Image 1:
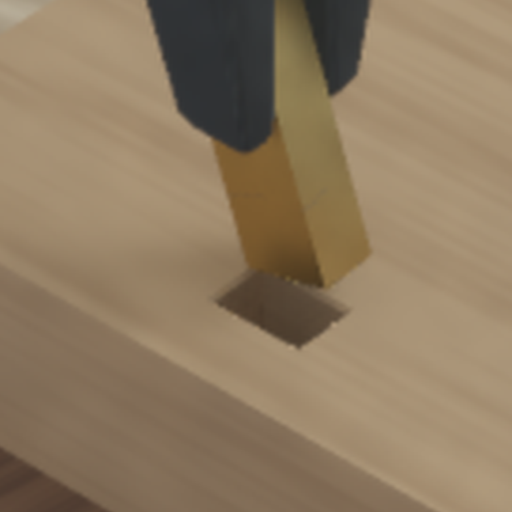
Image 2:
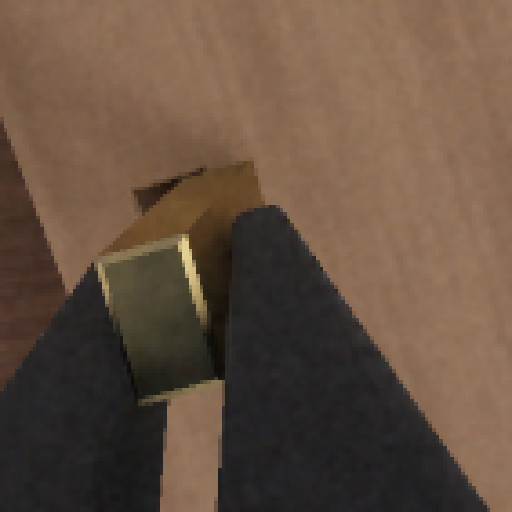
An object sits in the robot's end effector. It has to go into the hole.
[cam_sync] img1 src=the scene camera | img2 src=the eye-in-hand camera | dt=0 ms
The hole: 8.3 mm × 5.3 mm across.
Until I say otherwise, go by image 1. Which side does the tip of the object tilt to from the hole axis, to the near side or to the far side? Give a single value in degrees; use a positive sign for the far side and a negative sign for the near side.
-8
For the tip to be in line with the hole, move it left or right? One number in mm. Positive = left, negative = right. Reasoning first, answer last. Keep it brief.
Tip at [311, 265], hole at [279, 304]
Gap along the axis ≈ 1.2 mm
Pushed straight in, it lands at [311, 278]
Its miss has a component of 31.8 px right
Scale that way ≈ 13.63 px/mm
Offset = 31.8 / 13.63 = 2.3 mm
Final answer: 2.3
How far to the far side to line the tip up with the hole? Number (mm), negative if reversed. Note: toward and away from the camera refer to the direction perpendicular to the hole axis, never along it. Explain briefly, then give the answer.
Image 1: tip at [311, 265], hole at [279, 304]
Image 2: tip at [234, 222], hole at [186, 233]
Let g be the gap along the axis, d the offset away from image 1's camera, and s the offset to the right in image 1
s ≈ 2.3 mm
In image 1 it looks 2.8 mm out along the axis: 0.77 g + 0.64 d = 2.8
In image 2 it looks -1.1 mm out along the axis: 0.41 g - 0.83 d + 0.38 s = -1.1
Solving: g = 1.2 mm, d = 3.0 mm
Final answer: -3.0
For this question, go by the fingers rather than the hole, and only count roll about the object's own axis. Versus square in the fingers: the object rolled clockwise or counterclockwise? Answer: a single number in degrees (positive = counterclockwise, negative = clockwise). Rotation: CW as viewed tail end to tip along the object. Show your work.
Across its tip, its midline runs from [291, 280] to [330, 250]
Square in the fingers, that would run from [292, 280] to [330, 250]
So it's rolled about 0°
Final answer: 0
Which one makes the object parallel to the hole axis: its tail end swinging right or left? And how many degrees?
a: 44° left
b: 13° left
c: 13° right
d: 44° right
c
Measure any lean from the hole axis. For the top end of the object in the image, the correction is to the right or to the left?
right
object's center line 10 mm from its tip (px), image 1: [278, 149]
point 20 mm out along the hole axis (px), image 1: [275, 85]
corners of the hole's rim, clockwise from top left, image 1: [213, 298], [261, 263], [346, 310], [298, 346]
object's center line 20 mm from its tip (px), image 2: [190, 281]
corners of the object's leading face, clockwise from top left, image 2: [192, 181], [248, 165], [277, 264], [220, 279]
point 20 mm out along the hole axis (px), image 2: [174, 371]
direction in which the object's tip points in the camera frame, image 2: [0.11, 0.00, 0.99]
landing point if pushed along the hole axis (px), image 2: [234, 216]
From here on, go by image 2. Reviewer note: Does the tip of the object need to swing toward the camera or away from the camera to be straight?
The tip needs to swing 13° toward the camera.
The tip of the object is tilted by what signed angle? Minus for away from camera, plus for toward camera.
-13°
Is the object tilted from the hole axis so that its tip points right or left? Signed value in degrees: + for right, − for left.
8
